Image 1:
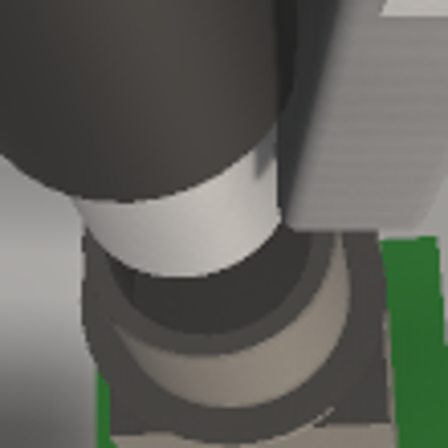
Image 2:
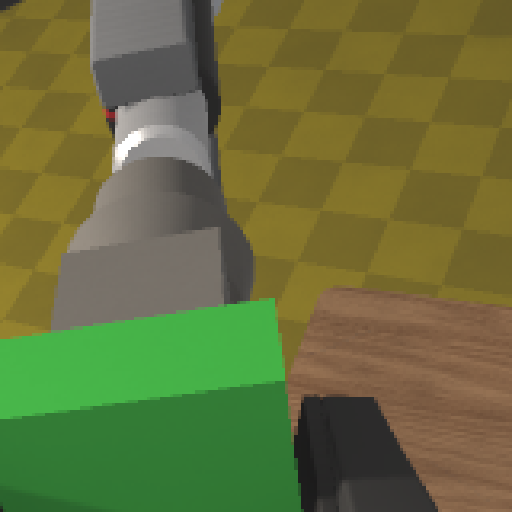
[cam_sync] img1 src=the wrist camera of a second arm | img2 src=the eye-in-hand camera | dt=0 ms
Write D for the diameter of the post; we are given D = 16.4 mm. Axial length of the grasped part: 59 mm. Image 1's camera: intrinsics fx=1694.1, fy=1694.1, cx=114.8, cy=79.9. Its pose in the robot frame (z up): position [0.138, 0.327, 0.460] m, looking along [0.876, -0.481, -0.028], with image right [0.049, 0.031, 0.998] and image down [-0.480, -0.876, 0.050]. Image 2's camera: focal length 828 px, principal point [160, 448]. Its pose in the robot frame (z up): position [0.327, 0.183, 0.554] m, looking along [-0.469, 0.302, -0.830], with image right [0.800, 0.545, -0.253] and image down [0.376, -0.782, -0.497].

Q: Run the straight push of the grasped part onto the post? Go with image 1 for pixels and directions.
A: Yes. It's lined up and straight, so guide it straight on.
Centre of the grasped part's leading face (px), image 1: [207, 234]
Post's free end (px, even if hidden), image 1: [186, 177]
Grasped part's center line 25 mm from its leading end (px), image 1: [244, 324]
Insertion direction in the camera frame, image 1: [-0.19, -0.42, -0.89]
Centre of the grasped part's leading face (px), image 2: [160, 217]
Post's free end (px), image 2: [161, 175]
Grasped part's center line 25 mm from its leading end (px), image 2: [159, 320]
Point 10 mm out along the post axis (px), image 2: [161, 209]
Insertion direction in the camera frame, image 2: [0.01, -0.75, 0.66]
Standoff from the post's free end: 12 mm
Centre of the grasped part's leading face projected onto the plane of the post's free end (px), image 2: [161, 176]
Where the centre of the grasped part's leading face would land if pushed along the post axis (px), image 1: [185, 179]
